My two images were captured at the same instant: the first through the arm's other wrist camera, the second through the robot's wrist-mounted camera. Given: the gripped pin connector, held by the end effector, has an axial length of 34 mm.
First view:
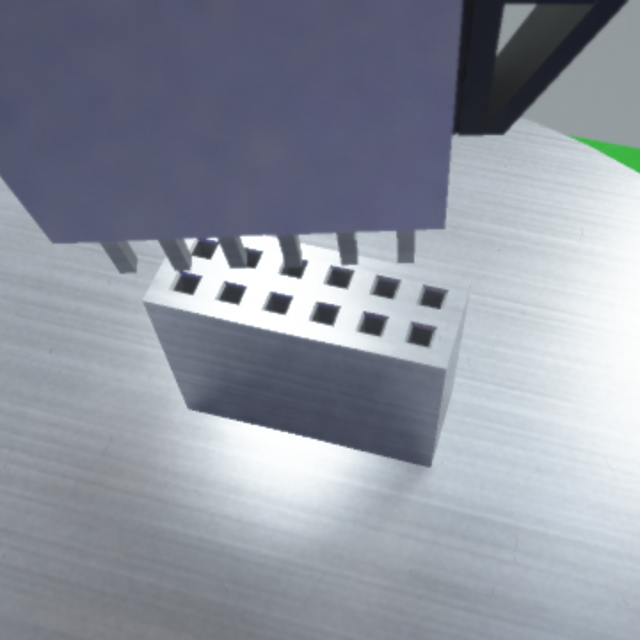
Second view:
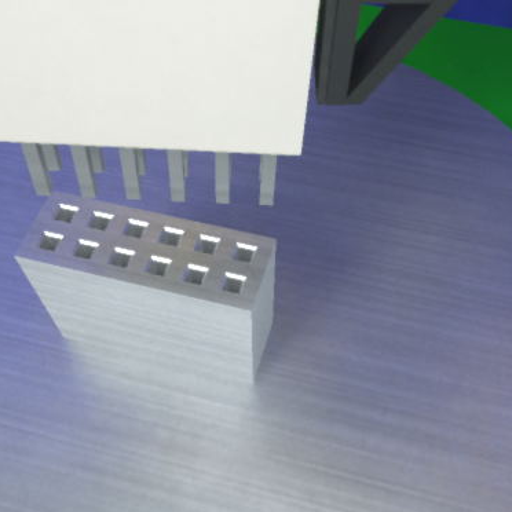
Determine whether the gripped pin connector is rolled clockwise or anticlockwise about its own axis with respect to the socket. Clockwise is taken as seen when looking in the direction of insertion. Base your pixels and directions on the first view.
Anticlockwise

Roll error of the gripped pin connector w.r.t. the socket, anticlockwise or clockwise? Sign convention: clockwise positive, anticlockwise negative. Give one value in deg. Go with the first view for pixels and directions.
-16

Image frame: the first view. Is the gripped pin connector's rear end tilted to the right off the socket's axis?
No

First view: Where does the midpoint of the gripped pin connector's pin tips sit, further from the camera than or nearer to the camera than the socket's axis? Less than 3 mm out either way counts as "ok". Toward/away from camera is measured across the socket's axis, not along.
ok

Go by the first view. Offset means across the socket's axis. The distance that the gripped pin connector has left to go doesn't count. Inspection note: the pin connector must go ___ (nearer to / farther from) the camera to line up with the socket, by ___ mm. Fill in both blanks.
Farther from, 1.4 mm

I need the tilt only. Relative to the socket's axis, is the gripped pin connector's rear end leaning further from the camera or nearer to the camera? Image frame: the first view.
Nearer

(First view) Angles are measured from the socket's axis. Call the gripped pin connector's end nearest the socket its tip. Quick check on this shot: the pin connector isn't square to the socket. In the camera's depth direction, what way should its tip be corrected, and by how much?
Toward the camera, 10°
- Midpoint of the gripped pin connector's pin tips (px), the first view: (266, 236)
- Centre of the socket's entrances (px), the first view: (308, 290)
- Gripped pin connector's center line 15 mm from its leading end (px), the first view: (225, 99)
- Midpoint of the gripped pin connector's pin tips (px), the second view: (158, 184)
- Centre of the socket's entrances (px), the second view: (146, 247)
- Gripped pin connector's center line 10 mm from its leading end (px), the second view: (149, 94)
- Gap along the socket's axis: 8.7 mm
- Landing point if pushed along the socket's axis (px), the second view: (170, 236)
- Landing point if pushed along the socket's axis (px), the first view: (278, 304)
